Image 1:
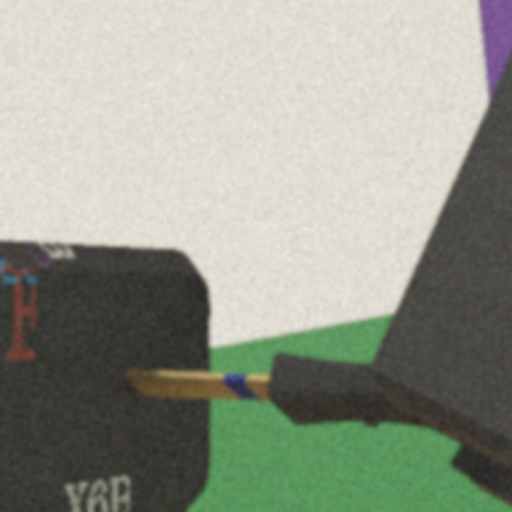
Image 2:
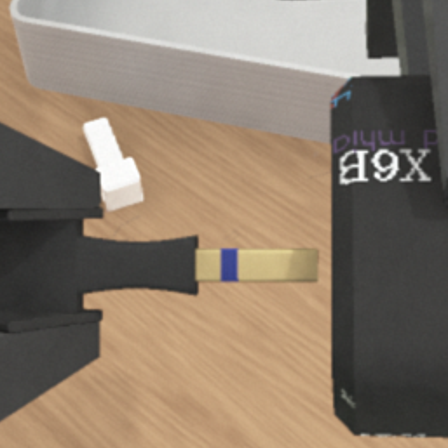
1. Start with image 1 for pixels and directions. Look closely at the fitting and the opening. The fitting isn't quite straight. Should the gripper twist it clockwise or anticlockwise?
anticlockwise
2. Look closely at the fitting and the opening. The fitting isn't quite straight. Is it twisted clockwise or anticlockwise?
clockwise
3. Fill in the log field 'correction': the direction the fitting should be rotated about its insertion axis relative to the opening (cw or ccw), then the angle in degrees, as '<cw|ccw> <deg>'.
ccw 25
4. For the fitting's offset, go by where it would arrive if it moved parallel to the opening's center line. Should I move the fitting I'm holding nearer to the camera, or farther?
I should move it farther.
